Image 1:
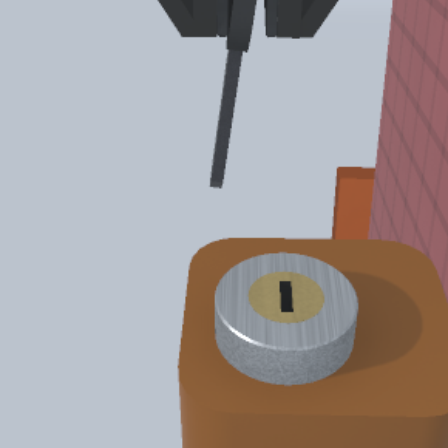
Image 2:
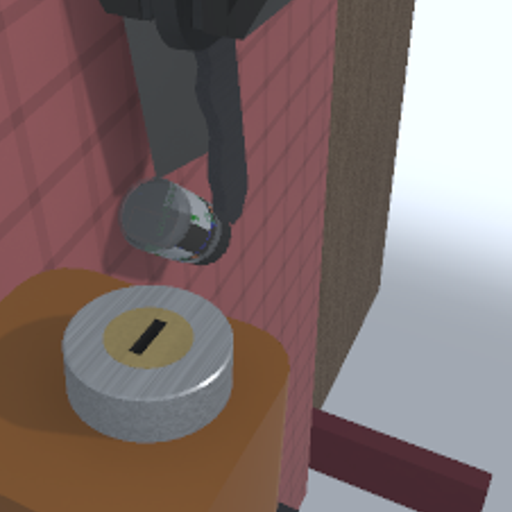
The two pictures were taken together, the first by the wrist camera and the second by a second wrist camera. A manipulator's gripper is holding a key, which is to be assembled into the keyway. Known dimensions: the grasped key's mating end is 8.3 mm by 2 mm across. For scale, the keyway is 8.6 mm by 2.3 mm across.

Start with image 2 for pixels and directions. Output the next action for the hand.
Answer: Tilt the key's back end 7° right and 3° toward the camera, pivoting on its leading end. Shift the key 12 mm left and 5 mm away from the camera. Then guide it straight in.
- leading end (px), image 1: (215, 183)
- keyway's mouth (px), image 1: (286, 296)
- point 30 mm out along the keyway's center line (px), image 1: (294, 159)
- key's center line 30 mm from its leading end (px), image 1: (240, 10)
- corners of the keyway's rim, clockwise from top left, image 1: (279, 281), (291, 281), (293, 312), (280, 312)
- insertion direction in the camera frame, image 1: [0.00, 0.84, 0.55]
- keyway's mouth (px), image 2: (148, 336)
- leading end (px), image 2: (231, 218)
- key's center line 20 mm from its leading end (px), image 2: (216, 80)
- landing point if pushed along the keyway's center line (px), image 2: (225, 359)
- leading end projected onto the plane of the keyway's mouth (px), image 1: (217, 299)
